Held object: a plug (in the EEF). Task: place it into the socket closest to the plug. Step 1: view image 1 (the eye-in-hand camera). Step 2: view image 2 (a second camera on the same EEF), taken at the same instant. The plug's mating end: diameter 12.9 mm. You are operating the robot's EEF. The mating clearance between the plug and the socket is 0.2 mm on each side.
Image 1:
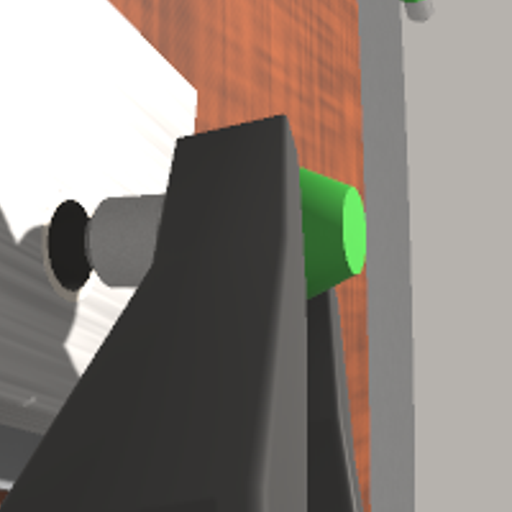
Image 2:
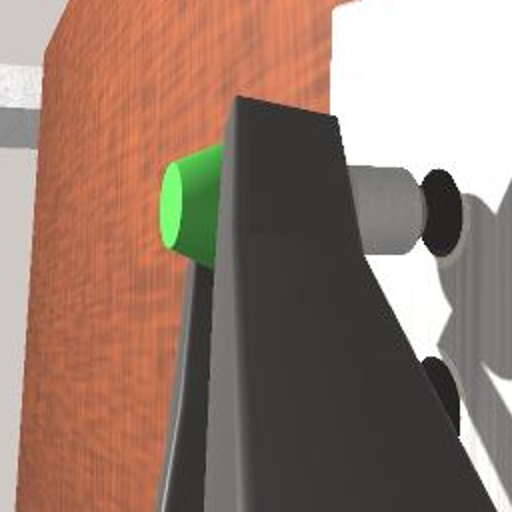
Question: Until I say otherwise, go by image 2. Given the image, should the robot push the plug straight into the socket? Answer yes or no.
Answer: Yes. It's lined up and straight, so slide it straight in.
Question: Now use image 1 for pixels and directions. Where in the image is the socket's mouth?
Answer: (72, 245)
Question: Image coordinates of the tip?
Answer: (100, 243)
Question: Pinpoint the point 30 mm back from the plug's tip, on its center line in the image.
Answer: (300, 233)
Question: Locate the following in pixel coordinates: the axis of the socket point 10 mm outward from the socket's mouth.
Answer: (133, 242)
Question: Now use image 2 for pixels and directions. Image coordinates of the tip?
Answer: (411, 210)
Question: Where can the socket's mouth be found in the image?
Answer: (438, 212)
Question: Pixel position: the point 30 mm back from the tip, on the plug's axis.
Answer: (222, 206)
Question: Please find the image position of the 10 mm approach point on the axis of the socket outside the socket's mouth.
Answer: (380, 211)
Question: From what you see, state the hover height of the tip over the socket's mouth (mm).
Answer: 5 mm
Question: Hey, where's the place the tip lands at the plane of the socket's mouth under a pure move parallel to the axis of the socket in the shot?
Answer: (438, 211)
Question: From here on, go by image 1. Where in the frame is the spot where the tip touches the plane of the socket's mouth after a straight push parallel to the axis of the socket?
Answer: (72, 244)
